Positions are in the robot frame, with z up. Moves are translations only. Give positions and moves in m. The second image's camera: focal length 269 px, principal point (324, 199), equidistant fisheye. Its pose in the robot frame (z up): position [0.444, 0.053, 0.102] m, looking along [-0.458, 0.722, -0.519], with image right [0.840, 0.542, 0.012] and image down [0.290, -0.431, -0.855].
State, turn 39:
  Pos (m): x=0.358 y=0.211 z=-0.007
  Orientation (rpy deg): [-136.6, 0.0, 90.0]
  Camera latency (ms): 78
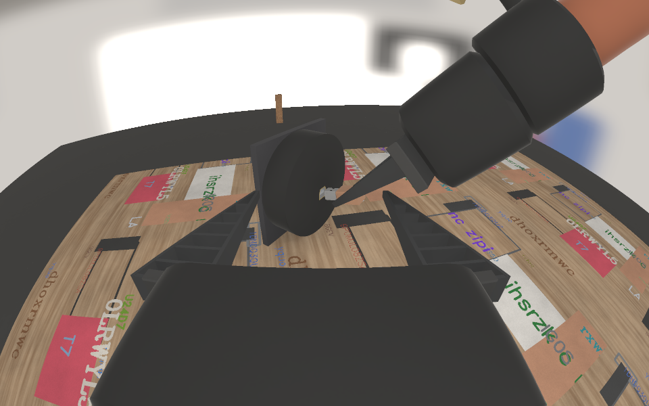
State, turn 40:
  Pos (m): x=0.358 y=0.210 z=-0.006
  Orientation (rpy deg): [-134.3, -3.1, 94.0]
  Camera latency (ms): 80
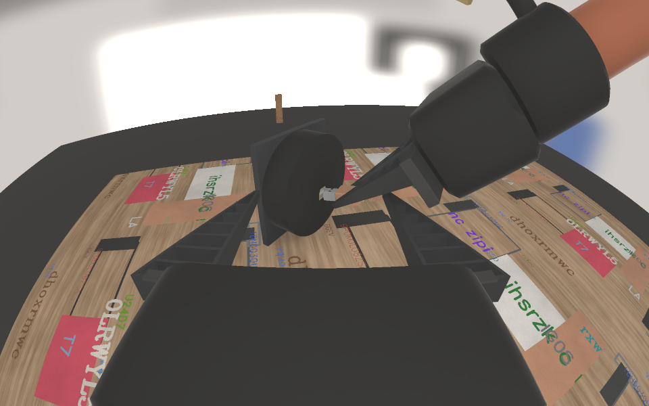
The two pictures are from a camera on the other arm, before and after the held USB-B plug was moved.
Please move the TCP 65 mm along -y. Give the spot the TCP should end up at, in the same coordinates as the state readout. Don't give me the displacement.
x=0.358 y=0.145 z=-0.006
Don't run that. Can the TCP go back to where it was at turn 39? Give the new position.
x=0.358 y=0.211 z=-0.007
